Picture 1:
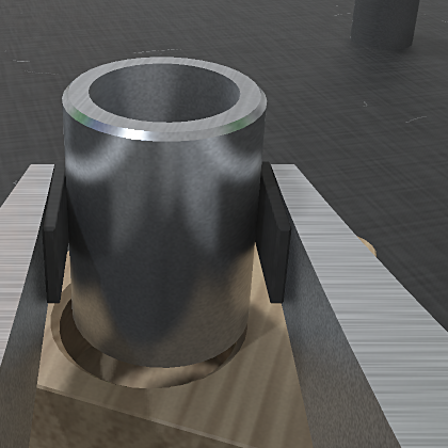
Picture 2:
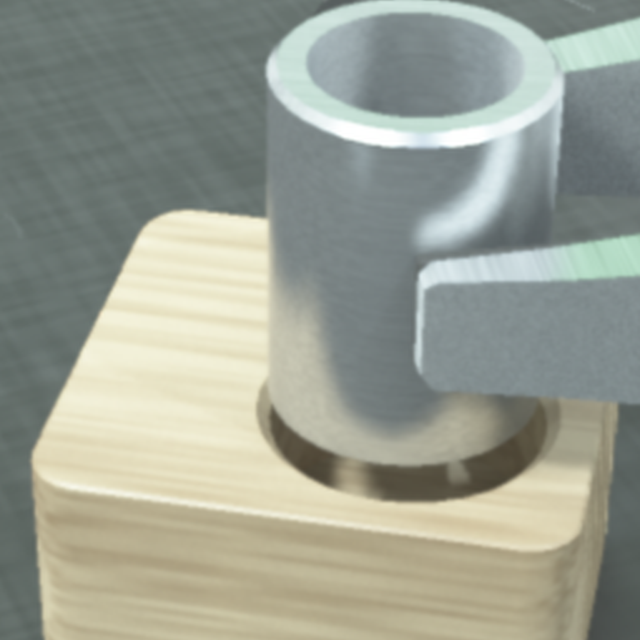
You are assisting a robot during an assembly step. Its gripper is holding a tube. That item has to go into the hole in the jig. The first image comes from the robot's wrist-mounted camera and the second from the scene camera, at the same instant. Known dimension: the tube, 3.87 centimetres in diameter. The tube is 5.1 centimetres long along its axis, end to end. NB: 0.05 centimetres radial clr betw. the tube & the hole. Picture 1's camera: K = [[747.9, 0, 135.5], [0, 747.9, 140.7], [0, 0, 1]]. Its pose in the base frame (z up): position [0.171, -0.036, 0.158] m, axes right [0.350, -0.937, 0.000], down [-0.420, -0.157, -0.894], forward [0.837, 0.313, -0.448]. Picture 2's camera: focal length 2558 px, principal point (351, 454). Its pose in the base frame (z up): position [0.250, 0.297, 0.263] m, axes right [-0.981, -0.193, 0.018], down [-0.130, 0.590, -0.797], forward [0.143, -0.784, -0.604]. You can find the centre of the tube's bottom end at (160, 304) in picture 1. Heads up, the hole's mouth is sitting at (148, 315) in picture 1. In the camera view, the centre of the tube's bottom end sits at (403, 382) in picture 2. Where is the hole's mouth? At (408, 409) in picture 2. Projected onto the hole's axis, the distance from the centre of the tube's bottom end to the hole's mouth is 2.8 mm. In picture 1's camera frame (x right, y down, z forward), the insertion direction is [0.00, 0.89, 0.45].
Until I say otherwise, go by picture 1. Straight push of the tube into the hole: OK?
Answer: Not yet. Move the tube 2.5 mm left. Then push it straight in.
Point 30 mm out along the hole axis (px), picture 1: (149, 199)
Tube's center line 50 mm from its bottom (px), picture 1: (164, 95)
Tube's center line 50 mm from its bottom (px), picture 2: (415, 70)
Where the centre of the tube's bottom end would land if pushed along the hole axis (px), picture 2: (403, 398)
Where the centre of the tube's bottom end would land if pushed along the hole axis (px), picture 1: (160, 314)
